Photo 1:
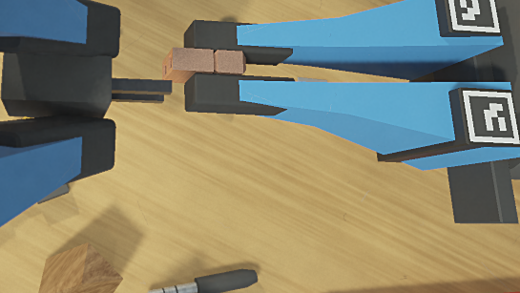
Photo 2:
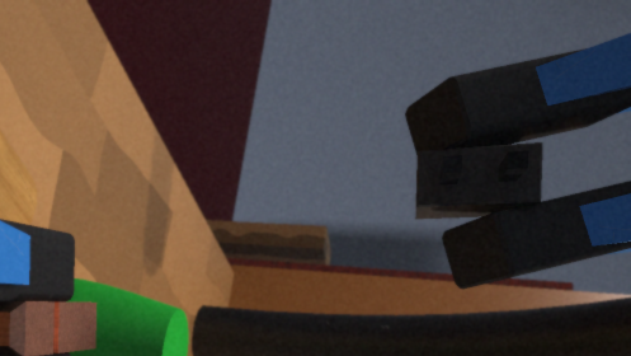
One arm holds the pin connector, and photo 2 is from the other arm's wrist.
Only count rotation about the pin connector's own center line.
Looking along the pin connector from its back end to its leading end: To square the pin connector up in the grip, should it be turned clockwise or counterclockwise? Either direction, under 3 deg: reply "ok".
clockwise
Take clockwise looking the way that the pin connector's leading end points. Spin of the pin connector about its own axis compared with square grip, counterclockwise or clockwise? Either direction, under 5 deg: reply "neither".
counterclockwise
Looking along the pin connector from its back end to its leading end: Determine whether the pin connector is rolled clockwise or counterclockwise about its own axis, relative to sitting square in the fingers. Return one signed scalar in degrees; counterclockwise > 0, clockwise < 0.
16
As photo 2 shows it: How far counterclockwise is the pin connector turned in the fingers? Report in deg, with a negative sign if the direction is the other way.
-16
